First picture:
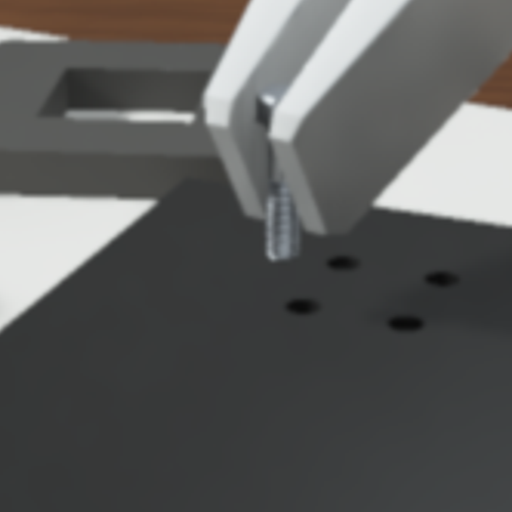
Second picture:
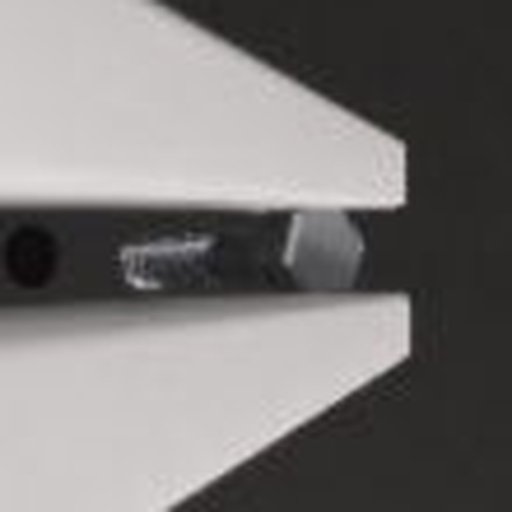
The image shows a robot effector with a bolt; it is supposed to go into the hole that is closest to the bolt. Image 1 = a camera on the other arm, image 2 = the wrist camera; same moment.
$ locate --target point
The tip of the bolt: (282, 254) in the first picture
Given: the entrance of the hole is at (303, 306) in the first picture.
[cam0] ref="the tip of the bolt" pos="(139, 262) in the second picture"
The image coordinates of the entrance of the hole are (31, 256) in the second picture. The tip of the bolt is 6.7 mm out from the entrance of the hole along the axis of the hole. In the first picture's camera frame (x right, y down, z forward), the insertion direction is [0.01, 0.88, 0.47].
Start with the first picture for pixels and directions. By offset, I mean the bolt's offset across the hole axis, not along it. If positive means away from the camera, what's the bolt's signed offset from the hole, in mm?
-2.2 mm

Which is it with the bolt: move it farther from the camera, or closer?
Move it farther from the camera, 2.2 mm.

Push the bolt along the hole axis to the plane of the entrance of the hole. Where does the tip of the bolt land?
(282, 315)

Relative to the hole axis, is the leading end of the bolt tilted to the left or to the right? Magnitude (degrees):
left, 1°

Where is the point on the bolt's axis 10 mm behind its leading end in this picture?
(283, 158)

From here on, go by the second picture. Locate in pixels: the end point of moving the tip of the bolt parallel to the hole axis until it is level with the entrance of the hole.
(76, 263)

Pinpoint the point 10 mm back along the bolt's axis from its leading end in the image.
(247, 256)

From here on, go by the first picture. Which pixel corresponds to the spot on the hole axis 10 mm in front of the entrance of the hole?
(303, 214)

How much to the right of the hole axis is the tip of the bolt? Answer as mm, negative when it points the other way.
-2.1

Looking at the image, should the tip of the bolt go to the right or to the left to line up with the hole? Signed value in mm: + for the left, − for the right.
-2.1

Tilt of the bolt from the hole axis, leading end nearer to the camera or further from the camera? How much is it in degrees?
further, 1°
